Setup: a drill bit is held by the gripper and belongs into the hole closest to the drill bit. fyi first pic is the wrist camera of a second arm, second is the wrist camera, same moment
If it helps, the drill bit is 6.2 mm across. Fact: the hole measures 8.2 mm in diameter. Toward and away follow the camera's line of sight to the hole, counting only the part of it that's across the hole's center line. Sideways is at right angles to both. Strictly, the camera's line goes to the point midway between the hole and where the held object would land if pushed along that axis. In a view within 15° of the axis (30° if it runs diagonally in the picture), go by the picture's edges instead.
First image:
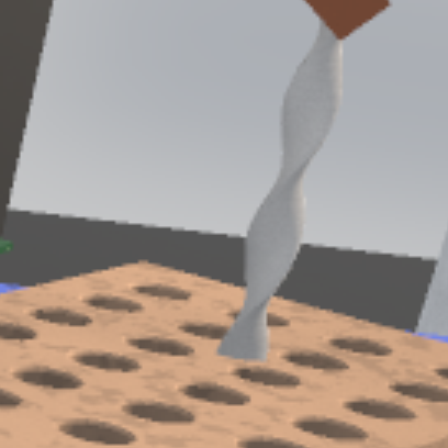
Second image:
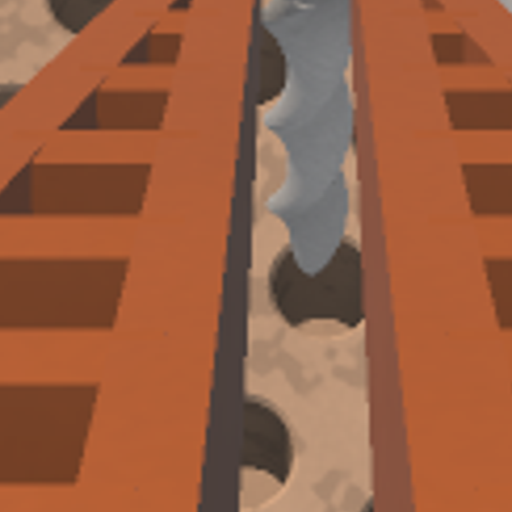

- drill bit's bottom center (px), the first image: [241, 356]
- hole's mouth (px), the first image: [212, 392]
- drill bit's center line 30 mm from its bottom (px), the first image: [312, 101]
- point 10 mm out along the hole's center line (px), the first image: [234, 311]
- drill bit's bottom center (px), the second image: [307, 237]
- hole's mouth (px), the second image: [324, 284]
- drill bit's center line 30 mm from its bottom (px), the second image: [308, 72]
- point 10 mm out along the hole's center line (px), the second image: [325, 239]
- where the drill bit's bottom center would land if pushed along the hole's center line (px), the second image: [307, 258]
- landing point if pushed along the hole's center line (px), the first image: [231, 393]

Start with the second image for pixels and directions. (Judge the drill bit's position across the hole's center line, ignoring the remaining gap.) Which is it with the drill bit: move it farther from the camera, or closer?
Move it closer to the camera, 2.2 mm.

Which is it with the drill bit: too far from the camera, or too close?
Too far from the camera, 2.2 mm.

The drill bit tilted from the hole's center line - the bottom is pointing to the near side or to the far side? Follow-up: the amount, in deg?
0 degrees

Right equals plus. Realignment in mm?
1.4 mm

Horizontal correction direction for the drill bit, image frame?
right
